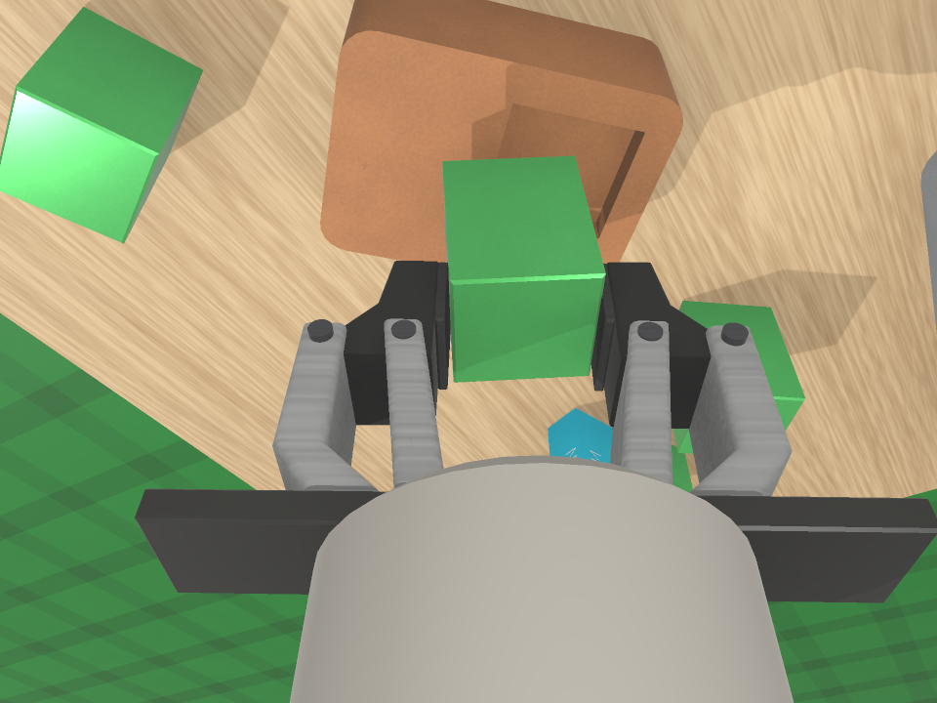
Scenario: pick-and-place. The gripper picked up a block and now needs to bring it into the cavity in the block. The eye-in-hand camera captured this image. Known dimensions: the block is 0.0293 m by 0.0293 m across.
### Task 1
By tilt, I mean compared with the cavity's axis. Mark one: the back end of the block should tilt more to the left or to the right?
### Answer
left
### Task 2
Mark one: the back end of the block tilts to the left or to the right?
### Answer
right
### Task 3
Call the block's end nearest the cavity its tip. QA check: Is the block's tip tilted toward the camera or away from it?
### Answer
The tip is tilted 2° toward the camera.
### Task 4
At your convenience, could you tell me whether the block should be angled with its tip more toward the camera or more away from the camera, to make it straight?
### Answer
Away
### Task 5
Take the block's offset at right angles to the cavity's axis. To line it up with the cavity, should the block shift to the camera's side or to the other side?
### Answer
the camera's side
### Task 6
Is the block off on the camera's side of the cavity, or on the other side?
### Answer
the other side
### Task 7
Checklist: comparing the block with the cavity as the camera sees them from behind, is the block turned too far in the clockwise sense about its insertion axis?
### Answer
No
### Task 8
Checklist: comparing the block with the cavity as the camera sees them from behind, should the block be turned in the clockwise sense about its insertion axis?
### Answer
Yes
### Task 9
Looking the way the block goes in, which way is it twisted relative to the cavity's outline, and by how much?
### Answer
Counterclockwise, 13°
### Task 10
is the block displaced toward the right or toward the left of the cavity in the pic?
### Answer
toward the left
